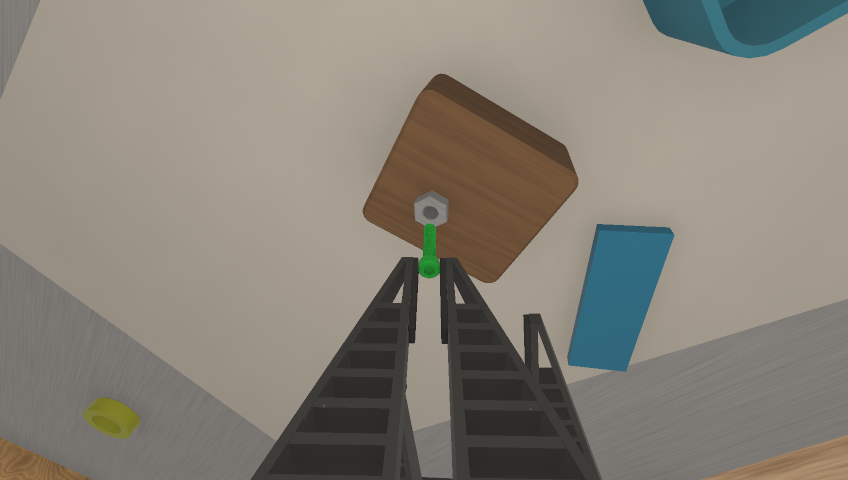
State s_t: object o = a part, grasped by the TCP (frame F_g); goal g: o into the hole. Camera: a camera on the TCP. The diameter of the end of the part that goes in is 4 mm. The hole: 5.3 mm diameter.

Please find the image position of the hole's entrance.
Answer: (430, 213)

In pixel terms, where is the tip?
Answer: (429, 228)

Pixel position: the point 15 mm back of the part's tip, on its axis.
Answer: (429, 253)

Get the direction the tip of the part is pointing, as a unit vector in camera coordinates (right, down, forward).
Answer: [0.02, -0.52, 0.85]

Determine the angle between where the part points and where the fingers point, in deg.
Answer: 0

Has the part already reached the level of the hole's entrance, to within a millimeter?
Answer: No

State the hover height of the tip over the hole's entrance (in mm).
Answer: 8.5

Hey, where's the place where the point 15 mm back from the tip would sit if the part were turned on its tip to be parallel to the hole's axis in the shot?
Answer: (421, 254)

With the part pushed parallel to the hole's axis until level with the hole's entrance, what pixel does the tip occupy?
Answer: (433, 215)

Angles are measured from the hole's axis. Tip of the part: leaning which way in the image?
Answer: Left

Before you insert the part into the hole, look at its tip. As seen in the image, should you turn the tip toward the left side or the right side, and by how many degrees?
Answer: The right side, 9 degrees

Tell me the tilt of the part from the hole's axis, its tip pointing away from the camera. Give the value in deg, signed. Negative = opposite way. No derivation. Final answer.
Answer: 4
